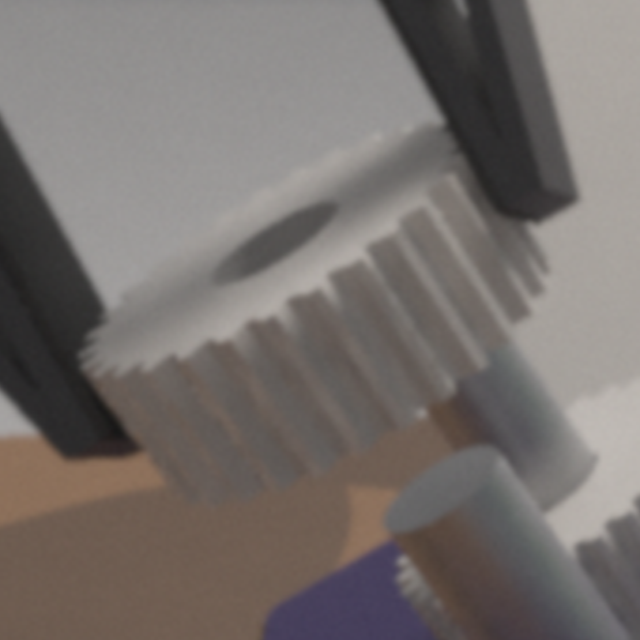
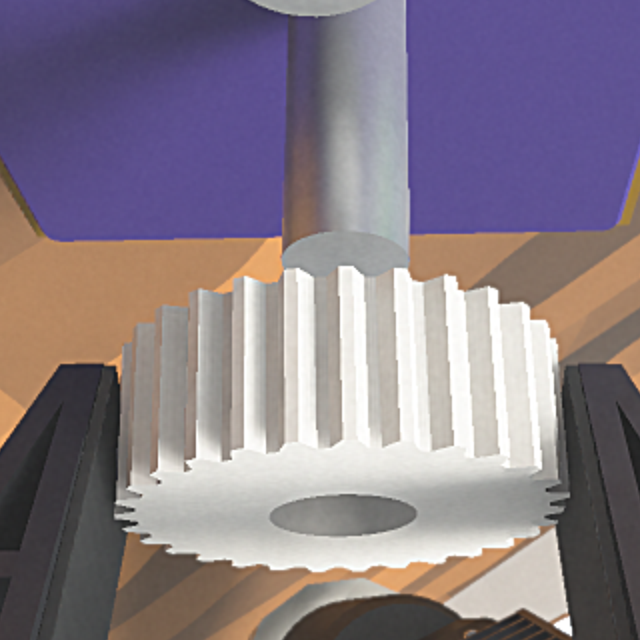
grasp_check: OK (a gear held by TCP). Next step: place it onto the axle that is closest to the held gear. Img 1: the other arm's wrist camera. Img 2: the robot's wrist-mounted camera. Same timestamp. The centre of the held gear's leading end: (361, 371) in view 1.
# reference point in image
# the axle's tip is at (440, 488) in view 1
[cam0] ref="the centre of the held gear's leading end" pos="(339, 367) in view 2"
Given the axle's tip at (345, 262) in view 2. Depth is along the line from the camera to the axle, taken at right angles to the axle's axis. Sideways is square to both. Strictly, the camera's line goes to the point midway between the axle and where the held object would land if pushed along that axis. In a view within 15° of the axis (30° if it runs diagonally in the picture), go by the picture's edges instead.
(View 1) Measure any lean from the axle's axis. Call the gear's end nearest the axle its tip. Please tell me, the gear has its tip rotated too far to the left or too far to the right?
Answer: Too far to the left.
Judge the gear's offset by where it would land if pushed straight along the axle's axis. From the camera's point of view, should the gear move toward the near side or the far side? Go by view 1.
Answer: Toward the near side.
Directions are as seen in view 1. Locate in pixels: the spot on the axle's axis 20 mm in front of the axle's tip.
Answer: (324, 328)
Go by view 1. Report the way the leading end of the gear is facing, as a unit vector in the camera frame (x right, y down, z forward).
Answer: [0.44, 0.78, 0.45]
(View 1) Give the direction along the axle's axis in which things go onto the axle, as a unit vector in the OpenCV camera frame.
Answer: [0.46, 0.77, 0.44]
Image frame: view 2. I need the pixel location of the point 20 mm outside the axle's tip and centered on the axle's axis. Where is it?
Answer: (344, 442)
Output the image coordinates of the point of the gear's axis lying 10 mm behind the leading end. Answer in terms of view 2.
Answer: (342, 463)
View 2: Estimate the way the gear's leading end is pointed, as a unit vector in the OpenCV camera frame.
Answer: [-0.03, -0.93, 0.36]
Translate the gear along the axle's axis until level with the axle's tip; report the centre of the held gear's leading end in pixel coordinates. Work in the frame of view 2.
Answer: (340, 247)
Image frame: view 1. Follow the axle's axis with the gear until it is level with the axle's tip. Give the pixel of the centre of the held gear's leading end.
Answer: (437, 476)
